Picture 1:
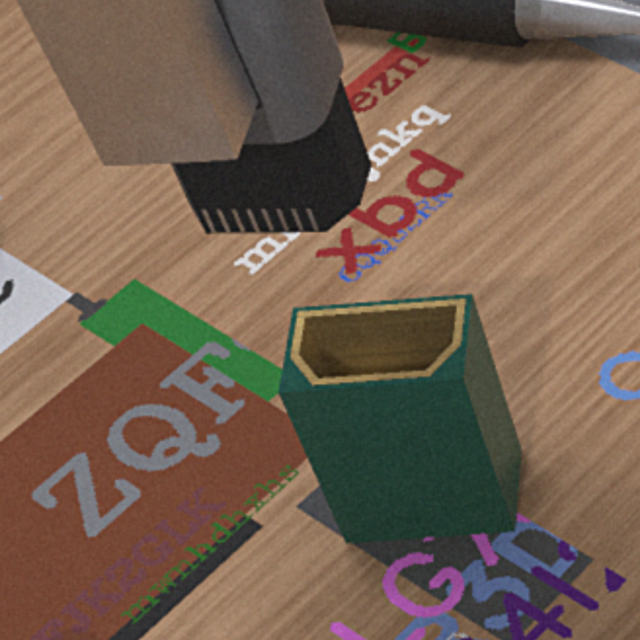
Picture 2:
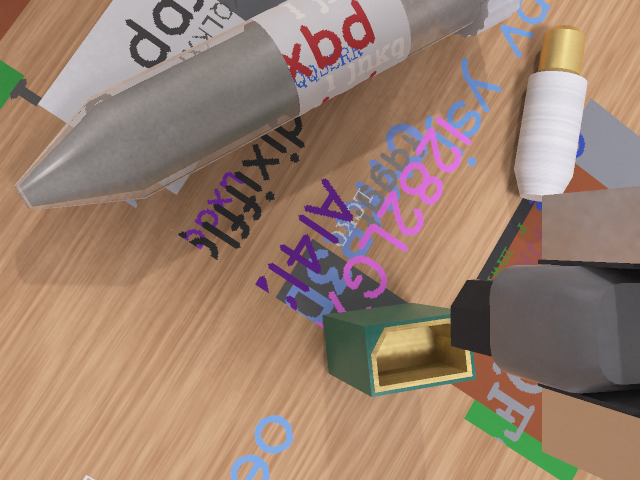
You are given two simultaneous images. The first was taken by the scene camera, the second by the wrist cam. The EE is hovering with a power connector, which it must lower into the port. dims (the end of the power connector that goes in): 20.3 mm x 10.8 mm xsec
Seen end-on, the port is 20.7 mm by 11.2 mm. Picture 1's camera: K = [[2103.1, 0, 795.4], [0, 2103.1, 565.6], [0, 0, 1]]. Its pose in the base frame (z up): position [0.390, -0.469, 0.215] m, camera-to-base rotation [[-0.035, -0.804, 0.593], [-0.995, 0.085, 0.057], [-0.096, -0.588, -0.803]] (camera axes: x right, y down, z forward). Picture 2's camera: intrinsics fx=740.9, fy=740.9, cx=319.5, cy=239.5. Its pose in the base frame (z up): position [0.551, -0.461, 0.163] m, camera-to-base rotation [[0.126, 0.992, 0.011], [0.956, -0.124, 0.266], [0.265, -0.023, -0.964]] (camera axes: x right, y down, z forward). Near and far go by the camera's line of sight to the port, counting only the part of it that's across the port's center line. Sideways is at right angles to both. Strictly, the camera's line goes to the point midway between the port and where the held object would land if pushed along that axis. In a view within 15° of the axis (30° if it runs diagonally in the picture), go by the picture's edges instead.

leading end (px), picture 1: (277, 200)
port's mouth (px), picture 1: (376, 342)
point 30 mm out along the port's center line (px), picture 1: (312, 175)
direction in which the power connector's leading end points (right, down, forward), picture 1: [0.10, 0.59, 0.80]
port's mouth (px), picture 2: (421, 353)
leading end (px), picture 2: (504, 311)
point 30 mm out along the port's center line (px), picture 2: (488, 374)
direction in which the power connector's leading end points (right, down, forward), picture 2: [-0.27, 0.02, 0.96]
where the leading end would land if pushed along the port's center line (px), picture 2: (418, 299)
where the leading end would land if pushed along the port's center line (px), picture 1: (362, 410)
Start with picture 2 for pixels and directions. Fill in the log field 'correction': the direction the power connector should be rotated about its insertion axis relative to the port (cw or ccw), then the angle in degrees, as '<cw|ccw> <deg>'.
ccw 5.9
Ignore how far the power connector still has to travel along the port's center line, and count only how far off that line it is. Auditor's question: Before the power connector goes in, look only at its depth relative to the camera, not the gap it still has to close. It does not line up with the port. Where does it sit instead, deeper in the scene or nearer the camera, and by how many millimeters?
Nearer the camera, 3.3 mm
